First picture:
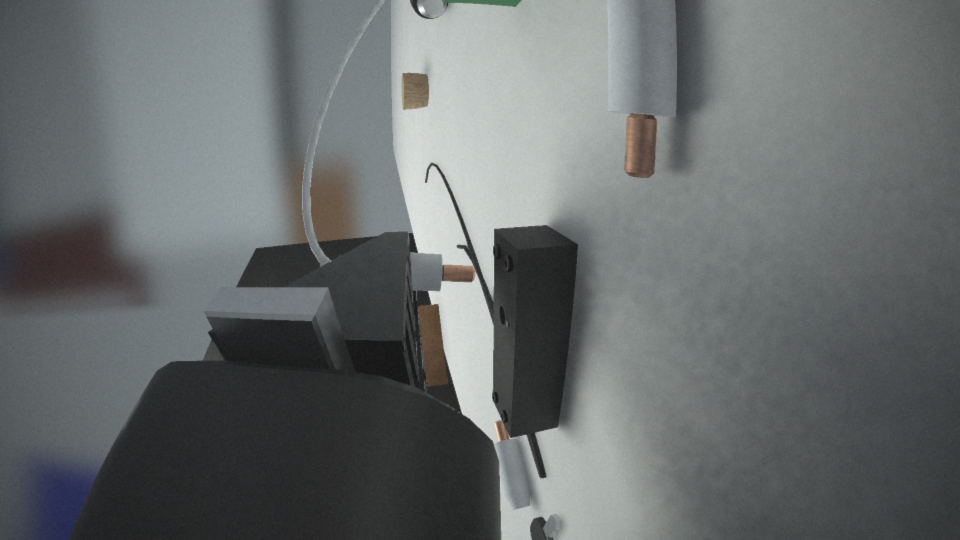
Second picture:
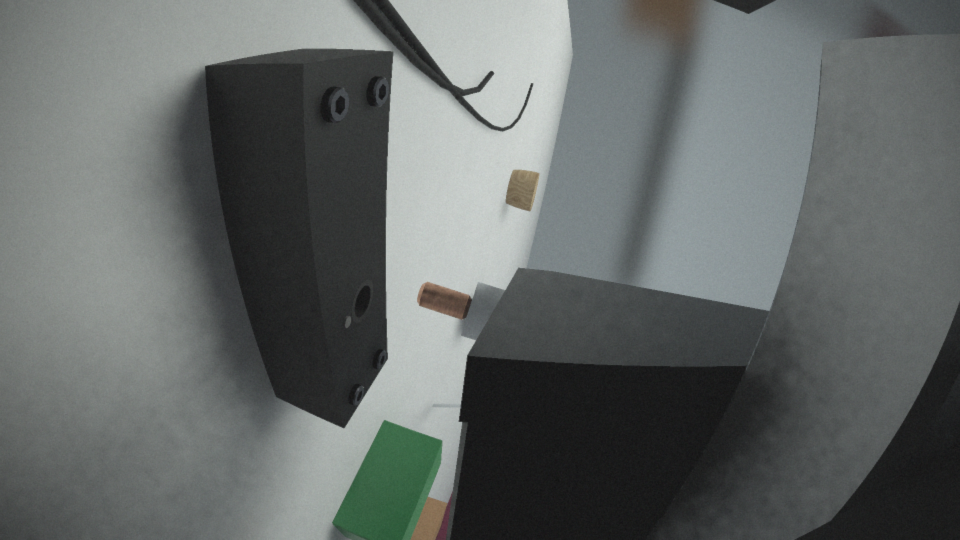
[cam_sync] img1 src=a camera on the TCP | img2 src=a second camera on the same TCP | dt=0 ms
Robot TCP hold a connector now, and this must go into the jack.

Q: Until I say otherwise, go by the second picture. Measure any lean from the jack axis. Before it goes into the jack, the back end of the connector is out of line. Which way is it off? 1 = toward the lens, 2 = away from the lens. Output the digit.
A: 2
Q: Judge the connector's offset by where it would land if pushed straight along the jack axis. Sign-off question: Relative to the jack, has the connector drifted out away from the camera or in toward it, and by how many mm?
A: Out away from the camera, 16.9 mm
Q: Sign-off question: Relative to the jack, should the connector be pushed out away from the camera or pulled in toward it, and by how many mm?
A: In toward the camera, 16.9 mm
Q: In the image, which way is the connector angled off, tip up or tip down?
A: Tip up
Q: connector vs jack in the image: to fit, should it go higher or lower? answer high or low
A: low
